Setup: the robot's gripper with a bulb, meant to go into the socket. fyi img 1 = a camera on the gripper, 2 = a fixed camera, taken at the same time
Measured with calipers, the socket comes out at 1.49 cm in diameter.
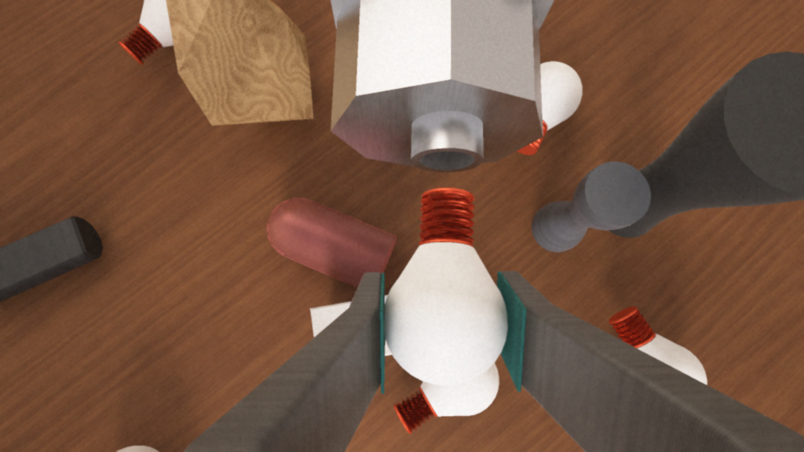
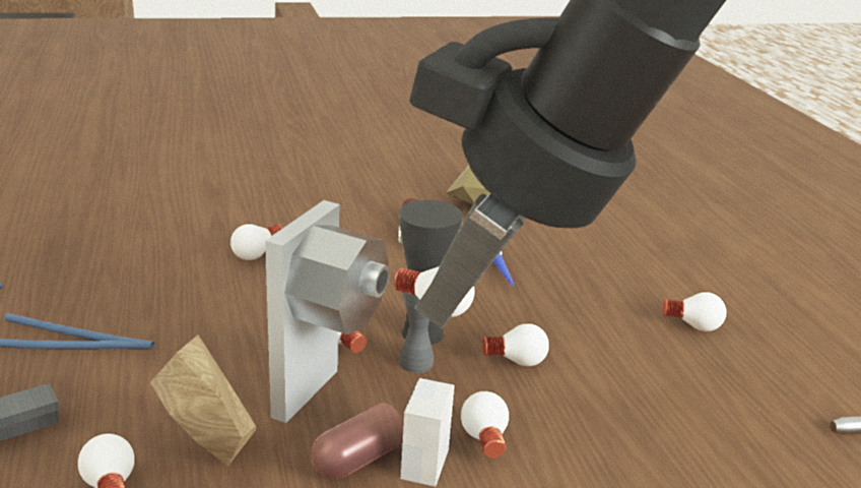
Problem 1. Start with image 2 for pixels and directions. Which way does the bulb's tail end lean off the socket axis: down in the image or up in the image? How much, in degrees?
up, 2.4°
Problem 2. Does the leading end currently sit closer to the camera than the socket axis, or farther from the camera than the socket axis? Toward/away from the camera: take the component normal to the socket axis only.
closer
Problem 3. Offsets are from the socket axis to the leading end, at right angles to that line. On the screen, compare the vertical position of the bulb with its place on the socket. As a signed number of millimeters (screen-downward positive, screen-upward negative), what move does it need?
+4.2 mm
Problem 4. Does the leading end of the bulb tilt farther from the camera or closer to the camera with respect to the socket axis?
farther
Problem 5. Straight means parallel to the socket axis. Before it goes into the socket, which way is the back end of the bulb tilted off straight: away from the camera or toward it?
The back end is tilted 3.5° toward the camera.
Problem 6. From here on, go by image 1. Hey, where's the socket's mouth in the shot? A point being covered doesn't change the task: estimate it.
(446, 161)
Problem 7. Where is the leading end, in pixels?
(447, 196)
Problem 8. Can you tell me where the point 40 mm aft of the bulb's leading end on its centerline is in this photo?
(443, 356)
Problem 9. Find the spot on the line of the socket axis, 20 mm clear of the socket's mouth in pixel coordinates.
(446, 232)
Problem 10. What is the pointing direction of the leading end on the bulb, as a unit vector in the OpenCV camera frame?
[0.05, -0.96, 0.26]
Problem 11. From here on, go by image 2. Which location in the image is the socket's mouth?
(382, 281)
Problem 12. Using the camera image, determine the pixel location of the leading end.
(399, 279)
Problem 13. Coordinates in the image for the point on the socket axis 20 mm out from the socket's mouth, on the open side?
(412, 290)
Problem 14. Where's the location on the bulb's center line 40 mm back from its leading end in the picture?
(461, 294)
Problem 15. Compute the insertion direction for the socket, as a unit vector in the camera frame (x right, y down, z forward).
[-0.90, -0.25, 0.35]
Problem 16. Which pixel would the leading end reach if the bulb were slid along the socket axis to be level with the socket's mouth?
(382, 274)
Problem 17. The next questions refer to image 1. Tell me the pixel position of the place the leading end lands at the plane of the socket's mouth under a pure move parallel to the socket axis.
(447, 154)
